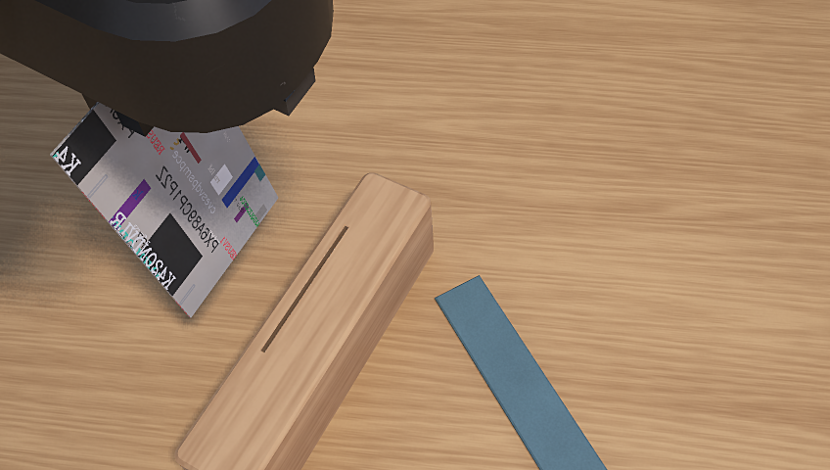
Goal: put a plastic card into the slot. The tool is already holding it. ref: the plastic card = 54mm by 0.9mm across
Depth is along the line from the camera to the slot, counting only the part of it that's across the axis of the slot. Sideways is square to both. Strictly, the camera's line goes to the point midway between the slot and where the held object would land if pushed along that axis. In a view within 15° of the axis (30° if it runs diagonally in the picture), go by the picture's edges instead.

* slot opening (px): [306, 286]
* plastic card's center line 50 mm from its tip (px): [173, 165]
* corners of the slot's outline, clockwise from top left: [343, 227], [347, 228], [265, 349], [262, 347]
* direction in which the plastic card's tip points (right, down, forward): [0.21, 0.57, 0.80]
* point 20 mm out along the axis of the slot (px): [296, 258]
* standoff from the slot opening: 0.35 cm
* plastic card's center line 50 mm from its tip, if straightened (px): [197, 174]
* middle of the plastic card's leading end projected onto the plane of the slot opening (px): [237, 260]
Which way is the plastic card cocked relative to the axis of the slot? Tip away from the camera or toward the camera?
toward
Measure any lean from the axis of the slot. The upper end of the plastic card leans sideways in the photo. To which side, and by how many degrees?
Left, 6°
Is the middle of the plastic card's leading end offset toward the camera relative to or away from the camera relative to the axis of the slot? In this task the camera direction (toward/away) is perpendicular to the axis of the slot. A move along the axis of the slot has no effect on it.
away
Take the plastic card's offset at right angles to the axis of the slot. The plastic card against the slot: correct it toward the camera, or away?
toward the camera
